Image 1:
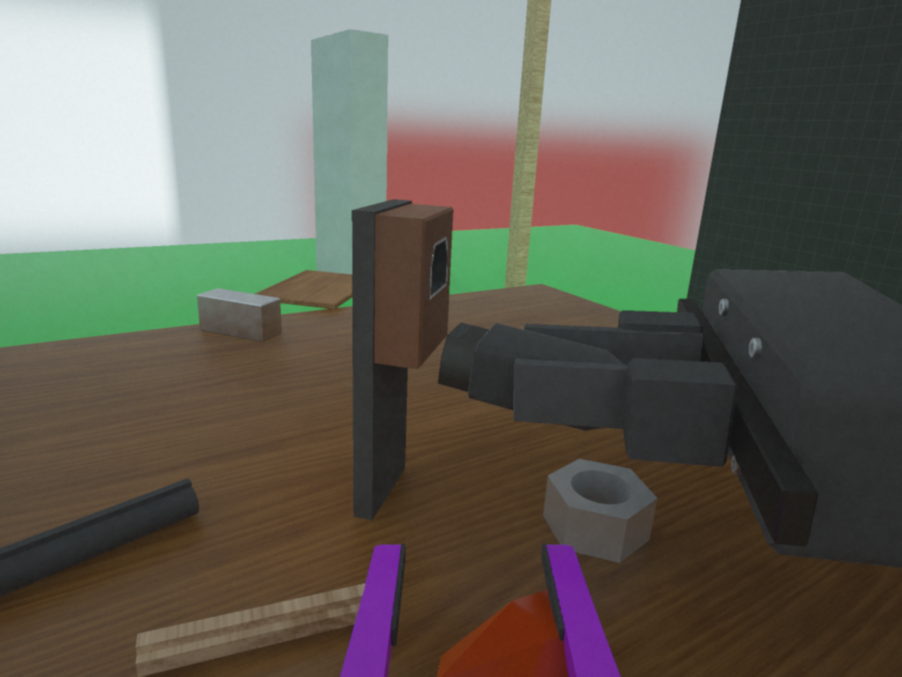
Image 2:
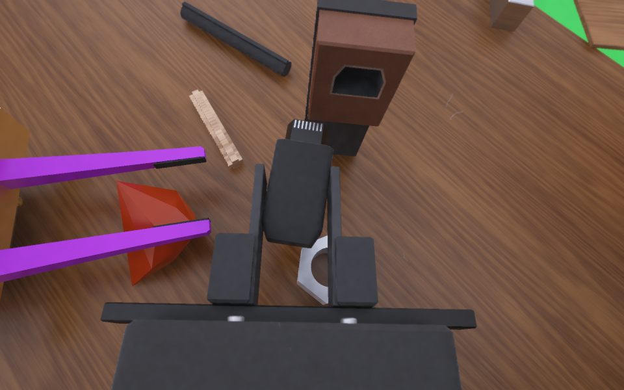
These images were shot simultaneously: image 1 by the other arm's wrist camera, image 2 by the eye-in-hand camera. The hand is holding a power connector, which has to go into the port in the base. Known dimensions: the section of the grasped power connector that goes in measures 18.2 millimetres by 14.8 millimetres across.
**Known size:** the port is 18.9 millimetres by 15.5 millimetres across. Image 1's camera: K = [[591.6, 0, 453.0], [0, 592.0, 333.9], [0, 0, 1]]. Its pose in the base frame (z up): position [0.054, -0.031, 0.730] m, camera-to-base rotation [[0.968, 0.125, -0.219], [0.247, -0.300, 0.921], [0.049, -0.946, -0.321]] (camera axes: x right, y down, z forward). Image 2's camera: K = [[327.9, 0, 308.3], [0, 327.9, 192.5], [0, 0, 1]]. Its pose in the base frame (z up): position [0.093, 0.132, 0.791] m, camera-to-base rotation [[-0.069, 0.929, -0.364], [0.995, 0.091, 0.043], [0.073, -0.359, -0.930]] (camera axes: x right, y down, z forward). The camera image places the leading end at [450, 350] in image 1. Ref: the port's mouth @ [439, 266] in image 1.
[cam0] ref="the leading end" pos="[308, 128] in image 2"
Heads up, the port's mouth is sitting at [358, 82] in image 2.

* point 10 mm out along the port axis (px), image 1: [469, 269]
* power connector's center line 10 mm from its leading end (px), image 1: [481, 358]
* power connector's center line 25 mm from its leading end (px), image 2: [299, 182]
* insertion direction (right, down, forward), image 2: [0.07, -0.93, 0.36]
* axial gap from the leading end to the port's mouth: 9.3 mm
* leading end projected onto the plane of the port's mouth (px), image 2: [309, 111]
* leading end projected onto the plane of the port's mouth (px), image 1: [421, 346]
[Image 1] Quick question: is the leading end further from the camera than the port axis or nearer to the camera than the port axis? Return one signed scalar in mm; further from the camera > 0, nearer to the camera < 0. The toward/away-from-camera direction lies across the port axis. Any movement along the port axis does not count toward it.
-10.5
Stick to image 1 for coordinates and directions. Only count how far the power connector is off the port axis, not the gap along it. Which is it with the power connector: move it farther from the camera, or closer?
Move it farther from the camera, 10.5 mm.
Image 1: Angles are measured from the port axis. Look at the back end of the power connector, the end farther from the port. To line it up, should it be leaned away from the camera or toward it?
Away
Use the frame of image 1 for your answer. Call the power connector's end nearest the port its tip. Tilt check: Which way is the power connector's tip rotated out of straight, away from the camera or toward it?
The tip is rotated 2° away from the camera.
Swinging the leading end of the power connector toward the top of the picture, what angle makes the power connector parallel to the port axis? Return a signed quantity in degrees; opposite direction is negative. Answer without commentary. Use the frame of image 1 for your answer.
-7
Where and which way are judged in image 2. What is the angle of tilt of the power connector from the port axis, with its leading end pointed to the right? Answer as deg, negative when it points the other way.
+5
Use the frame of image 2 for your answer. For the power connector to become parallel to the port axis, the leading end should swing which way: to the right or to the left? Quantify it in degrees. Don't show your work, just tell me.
5° left
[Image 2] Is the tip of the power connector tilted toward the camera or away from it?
toward
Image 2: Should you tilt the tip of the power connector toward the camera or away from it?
away
